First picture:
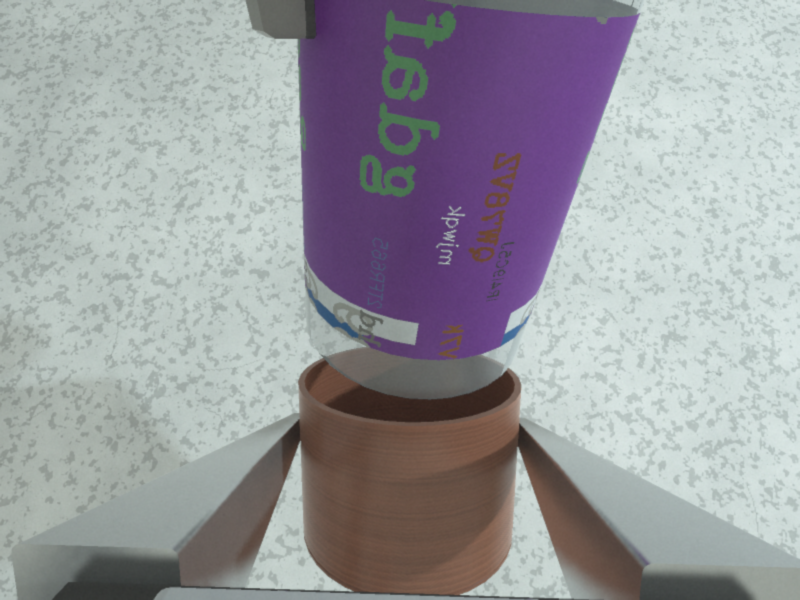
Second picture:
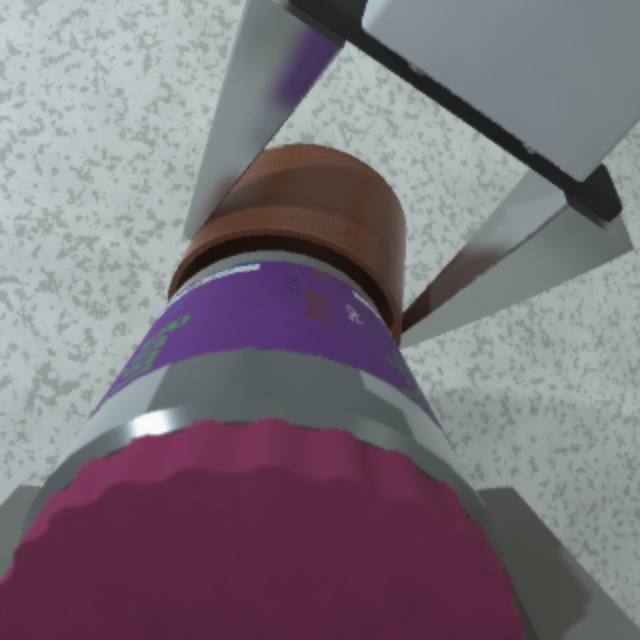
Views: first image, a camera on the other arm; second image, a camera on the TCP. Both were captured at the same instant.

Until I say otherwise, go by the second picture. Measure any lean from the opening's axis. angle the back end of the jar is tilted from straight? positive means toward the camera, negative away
+27°
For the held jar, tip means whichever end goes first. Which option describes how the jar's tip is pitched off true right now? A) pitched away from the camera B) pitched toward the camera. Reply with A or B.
A
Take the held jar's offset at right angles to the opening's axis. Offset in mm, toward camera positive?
2.4 mm
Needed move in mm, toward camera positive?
-2.4 mm
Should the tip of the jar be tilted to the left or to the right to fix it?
The tip should be tilted to the right.
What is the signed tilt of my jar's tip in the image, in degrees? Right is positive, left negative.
-4°
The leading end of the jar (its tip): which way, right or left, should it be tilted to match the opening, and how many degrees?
Right, 4°
